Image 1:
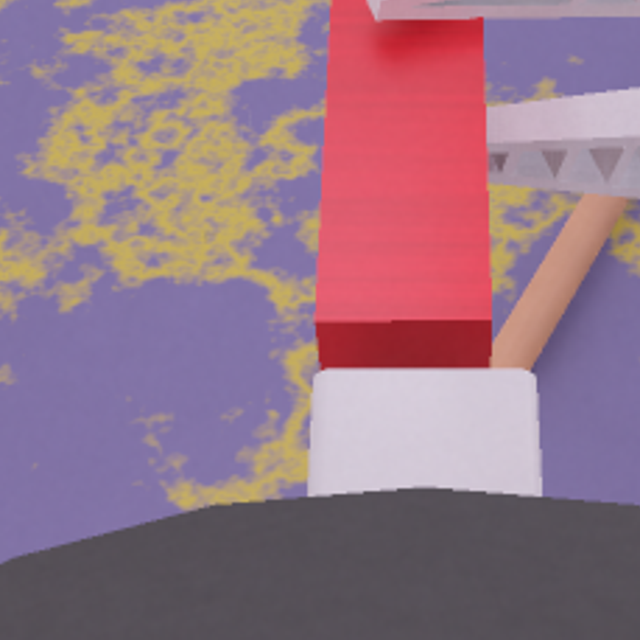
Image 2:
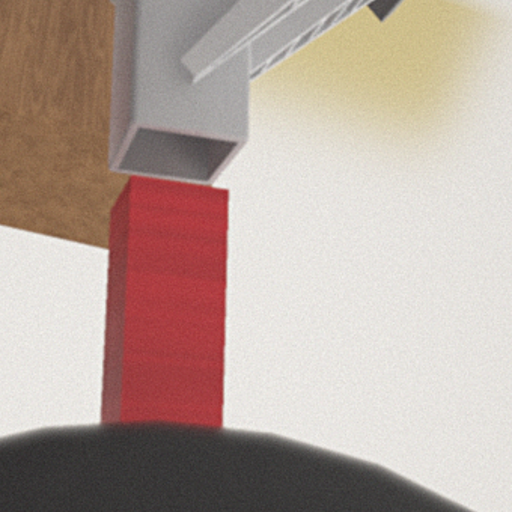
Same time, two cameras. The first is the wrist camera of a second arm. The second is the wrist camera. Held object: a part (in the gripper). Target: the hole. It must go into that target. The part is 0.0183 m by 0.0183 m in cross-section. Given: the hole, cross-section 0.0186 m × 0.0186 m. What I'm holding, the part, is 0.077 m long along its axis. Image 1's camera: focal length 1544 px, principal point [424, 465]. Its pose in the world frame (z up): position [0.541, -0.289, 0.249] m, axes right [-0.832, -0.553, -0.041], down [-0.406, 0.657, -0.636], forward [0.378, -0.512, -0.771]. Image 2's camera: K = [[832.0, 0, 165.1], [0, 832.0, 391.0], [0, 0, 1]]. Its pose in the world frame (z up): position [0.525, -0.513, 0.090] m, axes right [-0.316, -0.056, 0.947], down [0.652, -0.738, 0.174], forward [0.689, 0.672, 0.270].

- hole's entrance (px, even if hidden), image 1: [424, 431]
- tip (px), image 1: [405, 374]
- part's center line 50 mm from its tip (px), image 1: [408, 58]
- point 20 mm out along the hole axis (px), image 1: [424, 284]
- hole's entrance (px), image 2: [175, 156]
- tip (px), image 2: [167, 200]
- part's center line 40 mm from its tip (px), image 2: [159, 409]
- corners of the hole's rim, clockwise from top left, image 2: [138, 127], [238, 142], [207, 181], [117, 169]
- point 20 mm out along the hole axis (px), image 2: [172, 258]
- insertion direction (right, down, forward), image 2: [0.03, -0.99, 0.15]
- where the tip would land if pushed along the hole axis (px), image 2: [168, 160]
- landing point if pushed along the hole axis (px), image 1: [405, 436]
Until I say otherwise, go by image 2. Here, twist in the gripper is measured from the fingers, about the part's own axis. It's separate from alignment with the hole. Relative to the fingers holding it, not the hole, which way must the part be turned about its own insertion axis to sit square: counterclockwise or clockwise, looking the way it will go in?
Counterclockwise
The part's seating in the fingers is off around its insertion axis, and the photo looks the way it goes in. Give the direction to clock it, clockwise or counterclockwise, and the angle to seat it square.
counterclockwise, 15°
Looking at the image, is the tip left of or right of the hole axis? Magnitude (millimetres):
left, 1.3 mm
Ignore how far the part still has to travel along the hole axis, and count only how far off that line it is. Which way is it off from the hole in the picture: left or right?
Left
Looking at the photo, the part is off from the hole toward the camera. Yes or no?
No
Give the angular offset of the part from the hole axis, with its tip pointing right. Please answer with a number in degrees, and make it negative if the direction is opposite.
0
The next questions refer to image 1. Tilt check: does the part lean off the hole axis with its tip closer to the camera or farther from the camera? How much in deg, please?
0°
